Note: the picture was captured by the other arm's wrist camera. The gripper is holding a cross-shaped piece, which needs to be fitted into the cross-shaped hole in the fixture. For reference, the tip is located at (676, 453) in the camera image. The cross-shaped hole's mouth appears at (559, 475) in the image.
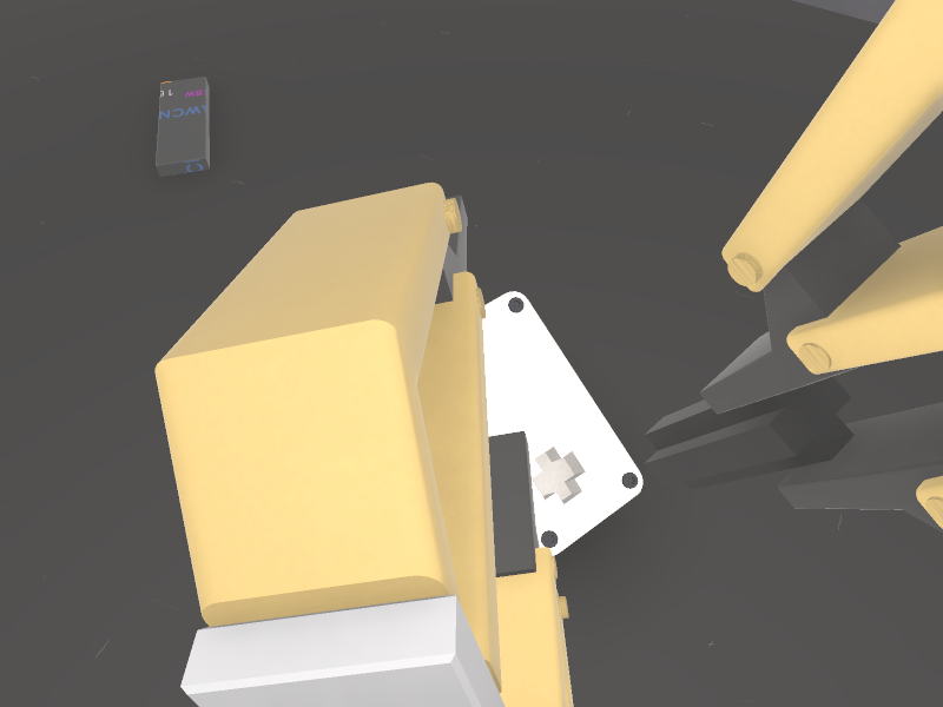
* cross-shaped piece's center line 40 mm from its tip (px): (781, 420)
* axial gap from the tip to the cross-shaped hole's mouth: 77.7 mm
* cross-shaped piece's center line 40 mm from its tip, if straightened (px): (788, 422)
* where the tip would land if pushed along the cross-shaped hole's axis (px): (556, 485)
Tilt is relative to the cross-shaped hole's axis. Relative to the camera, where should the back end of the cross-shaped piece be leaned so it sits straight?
Away from the camera
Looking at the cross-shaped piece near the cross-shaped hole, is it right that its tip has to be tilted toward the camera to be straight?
Yes
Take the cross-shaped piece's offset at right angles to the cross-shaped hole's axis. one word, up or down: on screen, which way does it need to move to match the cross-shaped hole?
up
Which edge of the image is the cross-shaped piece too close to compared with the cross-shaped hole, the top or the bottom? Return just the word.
bottom
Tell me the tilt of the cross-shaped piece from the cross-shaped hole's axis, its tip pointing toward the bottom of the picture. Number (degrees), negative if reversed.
1
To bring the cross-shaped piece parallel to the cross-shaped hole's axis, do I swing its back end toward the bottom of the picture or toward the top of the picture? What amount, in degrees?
down, 1°
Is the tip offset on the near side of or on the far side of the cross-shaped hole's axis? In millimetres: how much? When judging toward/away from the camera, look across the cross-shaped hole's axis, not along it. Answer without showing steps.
near side, 2.2 mm
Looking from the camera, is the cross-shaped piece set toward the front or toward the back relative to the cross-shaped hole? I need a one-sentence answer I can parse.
It is set toward the front.
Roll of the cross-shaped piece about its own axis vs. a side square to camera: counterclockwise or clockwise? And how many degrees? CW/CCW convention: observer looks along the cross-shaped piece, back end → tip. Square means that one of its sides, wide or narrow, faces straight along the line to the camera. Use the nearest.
counterclockwise, 23°
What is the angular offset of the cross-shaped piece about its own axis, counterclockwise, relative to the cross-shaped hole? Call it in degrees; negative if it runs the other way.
7
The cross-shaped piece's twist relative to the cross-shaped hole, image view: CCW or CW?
CCW
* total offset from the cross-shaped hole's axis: 3.8 mm
